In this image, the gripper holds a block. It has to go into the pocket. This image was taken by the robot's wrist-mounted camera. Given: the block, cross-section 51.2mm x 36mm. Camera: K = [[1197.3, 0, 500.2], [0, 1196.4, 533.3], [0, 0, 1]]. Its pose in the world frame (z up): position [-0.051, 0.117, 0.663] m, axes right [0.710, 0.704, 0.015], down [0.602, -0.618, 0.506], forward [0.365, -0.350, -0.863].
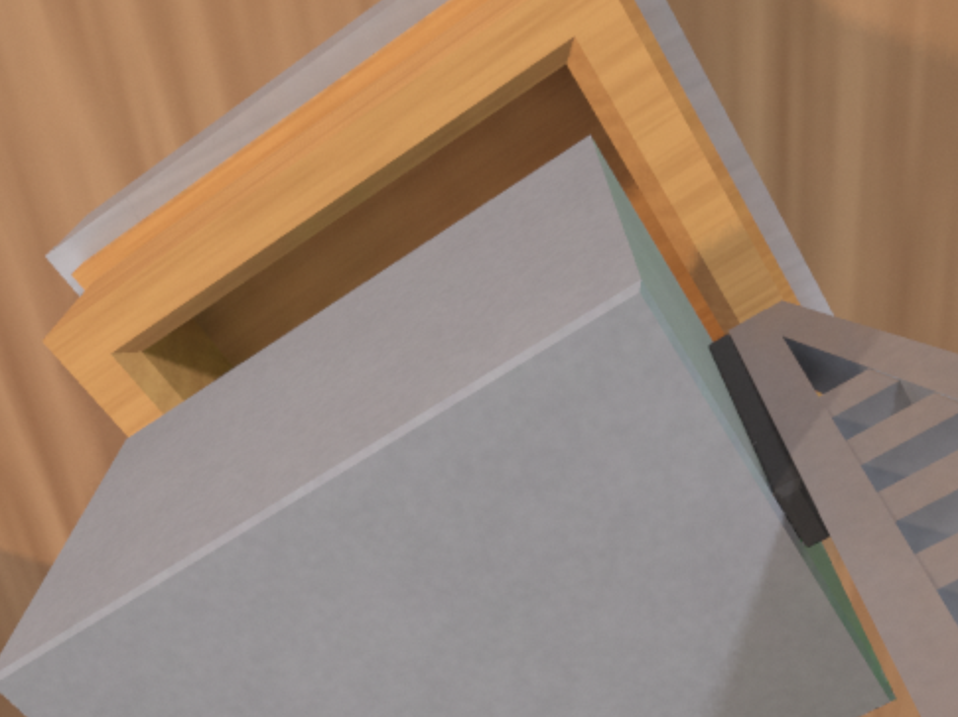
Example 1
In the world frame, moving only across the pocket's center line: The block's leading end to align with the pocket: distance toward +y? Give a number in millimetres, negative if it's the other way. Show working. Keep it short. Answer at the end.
Move to the right ≈ -1.3 mm, along [0.75, 0.66, 0.00]
Move further from the camera ≈ -0.4 mm, along [0.66, -0.75, 0.00]
y: -1.3 × 0.66 + -0.4 × -0.75 = -0.6 mm
Answer: -0.6
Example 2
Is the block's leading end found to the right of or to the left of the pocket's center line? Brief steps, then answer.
Leading end at (456, 446), pocket at (447, 370)
Gap along the axis ≈ 17.4 mm
Pushed straight in, it lands at (459, 375)
Its miss has a component of 11.9 px to the right
Scale that way ≈ 9.23 px/mm
Offset = 11.9 / 9.23 = 1.3 mm
Answer: right
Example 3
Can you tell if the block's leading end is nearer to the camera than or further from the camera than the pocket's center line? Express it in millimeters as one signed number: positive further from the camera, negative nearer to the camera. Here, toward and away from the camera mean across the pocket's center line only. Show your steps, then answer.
Leading end at (456, 446), pocket at (447, 370)
Gap along the axis ≈ 17.4 mm
Pushed straight in, it lands at (459, 375)
Its miss has a component of 3.8 px further from the camera
Scale that way ≈ 8.57 px/mm
Offset = 3.8 / 8.57 = 0.4 mm
Answer: 0.4
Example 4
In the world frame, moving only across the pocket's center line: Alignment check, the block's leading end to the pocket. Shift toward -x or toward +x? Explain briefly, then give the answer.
Move to the right ≈ -1.3 mm, along [0.75, 0.66, 0.00]
Move further from the camera ≈ -0.4 mm, along [0.66, -0.75, 0.00]
x: -1.3 × 0.75 + -0.4 × 0.66 = -1.2 mm
Answer: -x
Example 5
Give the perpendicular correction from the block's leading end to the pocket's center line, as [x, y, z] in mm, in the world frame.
[-1.3, -0.5, 0.0]
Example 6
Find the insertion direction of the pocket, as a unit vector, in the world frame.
[0.00, 0.00, -1.00]
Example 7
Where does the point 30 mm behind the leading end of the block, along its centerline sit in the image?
(449, 624)
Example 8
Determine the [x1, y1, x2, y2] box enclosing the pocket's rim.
[137, 67, 752, 609]
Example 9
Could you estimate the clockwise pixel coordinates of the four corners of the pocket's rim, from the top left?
(137, 358), (567, 67), (752, 382), (353, 609)
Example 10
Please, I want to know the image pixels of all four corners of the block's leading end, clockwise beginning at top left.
(134, 438), (588, 141), (774, 453), (354, 683)
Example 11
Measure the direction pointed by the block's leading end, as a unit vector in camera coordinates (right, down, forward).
[-0.01, -0.51, 0.86]
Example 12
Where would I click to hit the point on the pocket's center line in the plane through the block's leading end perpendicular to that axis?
(443, 441)
